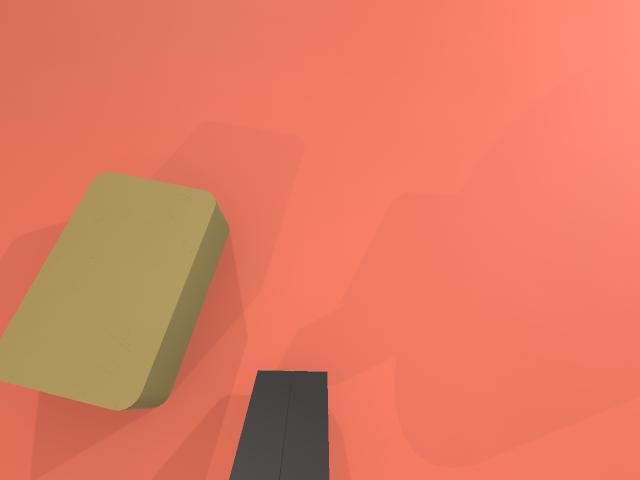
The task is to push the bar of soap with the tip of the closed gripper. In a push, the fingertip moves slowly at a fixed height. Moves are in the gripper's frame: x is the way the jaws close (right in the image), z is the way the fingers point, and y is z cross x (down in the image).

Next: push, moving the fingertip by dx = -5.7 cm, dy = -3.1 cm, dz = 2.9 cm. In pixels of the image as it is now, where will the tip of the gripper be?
[172, 278]

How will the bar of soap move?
It slides, and turns counterclockwise by about 10° (seen from above).

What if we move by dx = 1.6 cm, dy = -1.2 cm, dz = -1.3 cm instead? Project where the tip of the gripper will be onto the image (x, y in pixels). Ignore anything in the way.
[334, 379]
